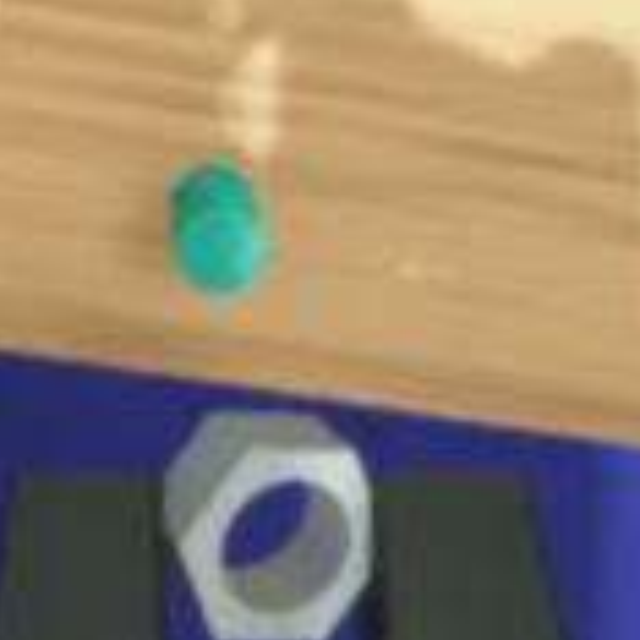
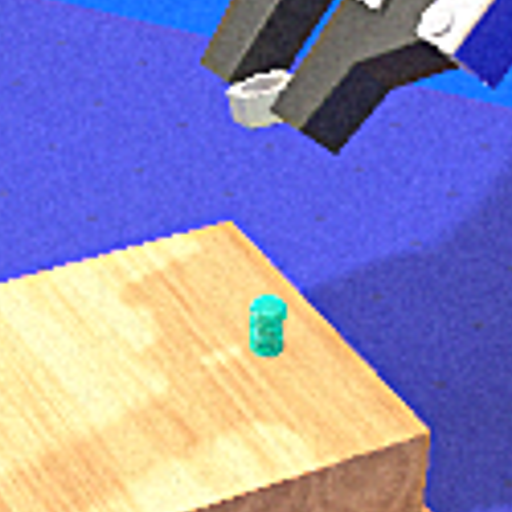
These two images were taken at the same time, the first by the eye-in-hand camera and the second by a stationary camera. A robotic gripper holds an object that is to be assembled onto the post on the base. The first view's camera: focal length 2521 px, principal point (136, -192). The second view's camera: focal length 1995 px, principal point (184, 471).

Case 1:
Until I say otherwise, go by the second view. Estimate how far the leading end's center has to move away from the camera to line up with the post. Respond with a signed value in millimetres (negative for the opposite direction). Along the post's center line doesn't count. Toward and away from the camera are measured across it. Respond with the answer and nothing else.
2.7

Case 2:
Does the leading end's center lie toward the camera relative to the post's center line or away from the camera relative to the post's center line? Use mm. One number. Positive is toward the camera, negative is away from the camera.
2.7

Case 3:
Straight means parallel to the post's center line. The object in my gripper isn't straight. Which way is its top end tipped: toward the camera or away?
Away from the camera.

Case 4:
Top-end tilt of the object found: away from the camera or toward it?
The top end is tilted 11° away from the camera.

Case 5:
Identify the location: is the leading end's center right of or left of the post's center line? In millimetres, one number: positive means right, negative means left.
-0.9

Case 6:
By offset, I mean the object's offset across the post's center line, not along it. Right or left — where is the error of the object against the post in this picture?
Left
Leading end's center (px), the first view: (245, 503)
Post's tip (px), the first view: (221, 255)
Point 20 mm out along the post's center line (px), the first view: (247, 395)
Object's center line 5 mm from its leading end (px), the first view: (285, 546)
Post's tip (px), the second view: (268, 304)
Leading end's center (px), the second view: (269, 115)
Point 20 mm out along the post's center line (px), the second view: (272, 201)
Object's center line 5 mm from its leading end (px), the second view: (262, 84)
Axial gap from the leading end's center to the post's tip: 36.9 mm
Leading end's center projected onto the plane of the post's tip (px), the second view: (262, 313)
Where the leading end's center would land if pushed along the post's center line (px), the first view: (198, 220)
